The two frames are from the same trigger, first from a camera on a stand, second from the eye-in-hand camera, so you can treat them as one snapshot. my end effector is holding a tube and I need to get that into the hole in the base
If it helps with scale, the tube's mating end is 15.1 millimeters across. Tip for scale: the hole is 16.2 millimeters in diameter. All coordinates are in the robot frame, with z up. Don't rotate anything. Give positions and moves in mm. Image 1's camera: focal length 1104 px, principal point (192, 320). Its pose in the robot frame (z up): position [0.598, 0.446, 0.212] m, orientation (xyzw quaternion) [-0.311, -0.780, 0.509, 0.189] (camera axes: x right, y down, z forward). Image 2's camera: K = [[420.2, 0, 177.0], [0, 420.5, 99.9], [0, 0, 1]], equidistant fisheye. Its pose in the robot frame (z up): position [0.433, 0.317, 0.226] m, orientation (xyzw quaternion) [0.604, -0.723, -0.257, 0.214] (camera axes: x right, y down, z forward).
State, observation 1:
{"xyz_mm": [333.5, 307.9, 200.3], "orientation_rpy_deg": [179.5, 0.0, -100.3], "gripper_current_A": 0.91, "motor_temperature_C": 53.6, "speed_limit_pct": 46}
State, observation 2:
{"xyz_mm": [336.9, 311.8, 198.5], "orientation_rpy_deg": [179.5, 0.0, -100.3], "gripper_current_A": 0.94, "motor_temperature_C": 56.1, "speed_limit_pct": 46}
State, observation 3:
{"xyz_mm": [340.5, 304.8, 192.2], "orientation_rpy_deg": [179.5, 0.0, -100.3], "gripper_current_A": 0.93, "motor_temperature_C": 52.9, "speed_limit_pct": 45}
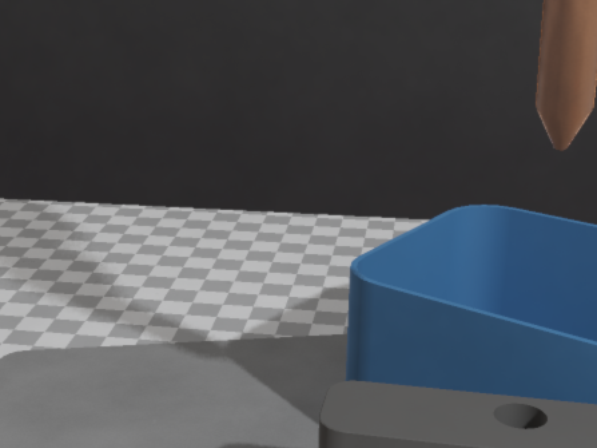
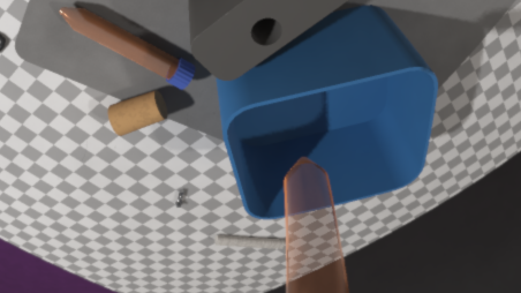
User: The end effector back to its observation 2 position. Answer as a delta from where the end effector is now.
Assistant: [-3.6, 7.0, 6.3]
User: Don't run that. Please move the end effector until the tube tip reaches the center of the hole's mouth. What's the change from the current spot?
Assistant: [3.8, -0.7, -85.0]
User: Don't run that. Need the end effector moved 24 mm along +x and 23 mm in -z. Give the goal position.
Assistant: [364.5, 304.8, 169.2]
